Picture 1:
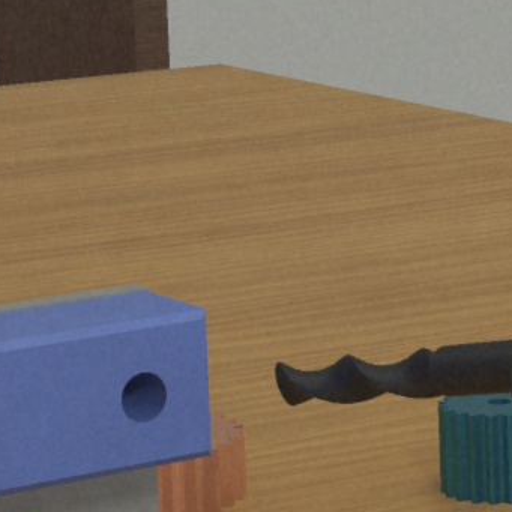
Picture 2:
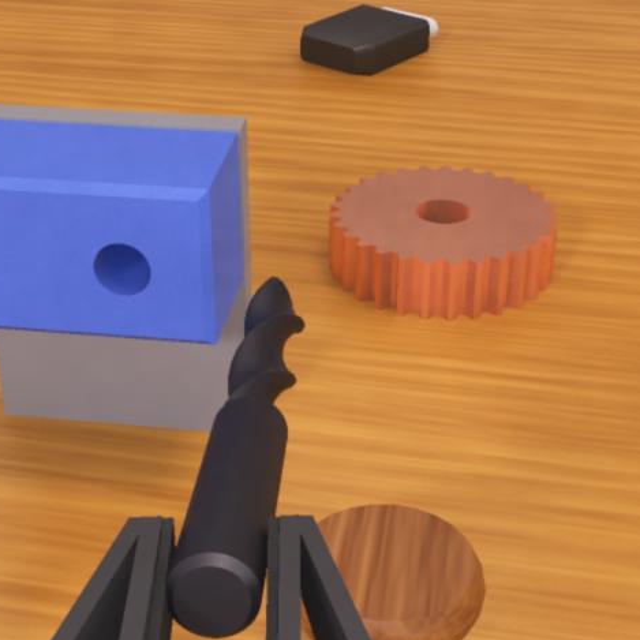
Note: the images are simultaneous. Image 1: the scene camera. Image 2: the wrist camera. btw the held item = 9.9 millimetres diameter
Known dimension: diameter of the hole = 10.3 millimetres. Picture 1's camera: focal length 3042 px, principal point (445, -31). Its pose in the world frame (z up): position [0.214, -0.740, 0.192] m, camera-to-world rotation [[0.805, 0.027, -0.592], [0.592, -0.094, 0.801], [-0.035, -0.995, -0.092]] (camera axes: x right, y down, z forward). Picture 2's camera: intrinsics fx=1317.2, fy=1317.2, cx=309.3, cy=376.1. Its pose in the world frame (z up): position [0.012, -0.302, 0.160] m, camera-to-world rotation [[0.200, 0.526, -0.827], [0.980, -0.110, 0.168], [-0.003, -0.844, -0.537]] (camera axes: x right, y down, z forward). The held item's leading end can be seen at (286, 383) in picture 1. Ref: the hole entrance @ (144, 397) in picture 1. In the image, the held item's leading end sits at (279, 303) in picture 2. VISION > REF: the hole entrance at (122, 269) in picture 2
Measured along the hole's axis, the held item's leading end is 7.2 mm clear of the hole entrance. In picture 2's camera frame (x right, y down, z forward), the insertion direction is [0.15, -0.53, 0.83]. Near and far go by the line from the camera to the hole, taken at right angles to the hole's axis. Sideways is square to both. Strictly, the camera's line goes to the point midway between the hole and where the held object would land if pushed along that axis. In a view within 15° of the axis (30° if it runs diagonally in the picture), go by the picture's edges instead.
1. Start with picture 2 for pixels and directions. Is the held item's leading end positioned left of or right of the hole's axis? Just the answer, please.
Right
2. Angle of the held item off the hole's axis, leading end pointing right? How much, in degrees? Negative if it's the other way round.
0
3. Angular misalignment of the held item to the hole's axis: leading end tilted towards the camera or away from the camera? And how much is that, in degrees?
Away, 13°
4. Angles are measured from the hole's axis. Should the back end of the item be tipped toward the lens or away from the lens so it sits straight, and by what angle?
Away from the lens, 13°
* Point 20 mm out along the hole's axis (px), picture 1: (192, 415)
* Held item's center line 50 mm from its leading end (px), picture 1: (435, 372)
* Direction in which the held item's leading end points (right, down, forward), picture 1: [-0.61, 0.15, 0.77]
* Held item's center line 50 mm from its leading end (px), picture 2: (253, 419)
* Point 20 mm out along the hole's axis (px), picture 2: (89, 327)
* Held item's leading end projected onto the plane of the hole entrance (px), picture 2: (286, 283)
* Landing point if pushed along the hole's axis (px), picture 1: (268, 377)
